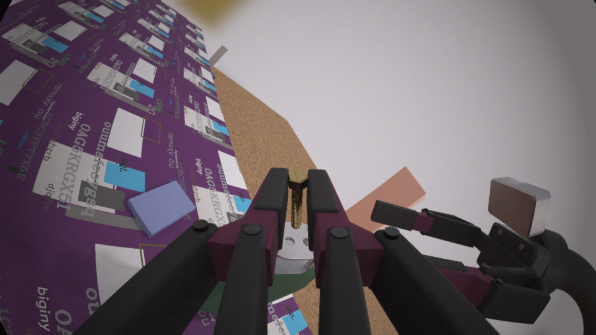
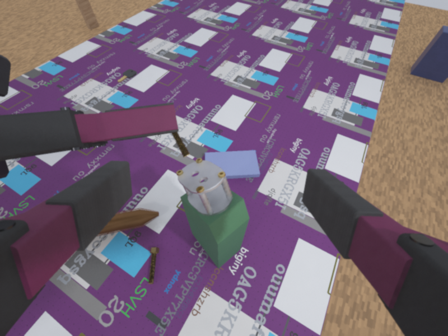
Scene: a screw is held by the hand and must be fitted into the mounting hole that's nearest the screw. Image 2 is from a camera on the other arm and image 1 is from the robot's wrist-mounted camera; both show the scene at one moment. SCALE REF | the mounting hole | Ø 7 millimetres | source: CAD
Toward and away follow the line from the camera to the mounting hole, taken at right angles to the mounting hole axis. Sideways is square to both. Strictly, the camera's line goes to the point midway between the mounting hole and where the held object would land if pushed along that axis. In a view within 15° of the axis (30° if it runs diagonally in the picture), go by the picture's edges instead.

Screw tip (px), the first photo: [296, 225]
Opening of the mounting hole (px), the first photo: [289, 241]
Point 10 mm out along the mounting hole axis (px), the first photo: [295, 232]
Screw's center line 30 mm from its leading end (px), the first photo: [297, 188]
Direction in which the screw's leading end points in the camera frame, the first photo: [-0.05, 0.80, 0.60]
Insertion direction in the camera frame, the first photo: [-0.40, 0.76, 0.51]
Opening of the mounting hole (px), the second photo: [194, 173]
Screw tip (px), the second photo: [186, 155]
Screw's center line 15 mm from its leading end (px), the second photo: [176, 137]
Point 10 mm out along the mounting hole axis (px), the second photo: [190, 163]
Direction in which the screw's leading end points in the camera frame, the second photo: [0.44, 0.87, 0.24]
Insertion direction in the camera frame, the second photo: [0.27, 0.79, 0.56]
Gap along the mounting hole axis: 1.61 cm
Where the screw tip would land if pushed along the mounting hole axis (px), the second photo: [194, 172]
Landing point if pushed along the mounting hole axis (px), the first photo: [286, 240]

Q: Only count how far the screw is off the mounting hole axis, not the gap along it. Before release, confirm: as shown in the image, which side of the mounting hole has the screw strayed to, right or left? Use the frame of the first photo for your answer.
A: Left

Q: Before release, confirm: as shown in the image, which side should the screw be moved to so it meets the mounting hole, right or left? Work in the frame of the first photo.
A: Right

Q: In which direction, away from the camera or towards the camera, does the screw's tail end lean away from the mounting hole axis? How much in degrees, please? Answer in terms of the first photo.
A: Towards, 12 deg

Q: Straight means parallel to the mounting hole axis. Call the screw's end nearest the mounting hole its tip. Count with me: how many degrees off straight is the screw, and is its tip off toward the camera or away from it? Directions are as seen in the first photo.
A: 12 degrees, away from the camera.

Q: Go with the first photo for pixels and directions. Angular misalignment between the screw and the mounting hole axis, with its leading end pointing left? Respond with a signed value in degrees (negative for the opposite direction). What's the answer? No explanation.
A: -18

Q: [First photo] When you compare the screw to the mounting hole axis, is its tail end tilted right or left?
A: Left

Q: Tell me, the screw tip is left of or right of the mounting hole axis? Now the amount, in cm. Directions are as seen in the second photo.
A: Left, 0.01 cm
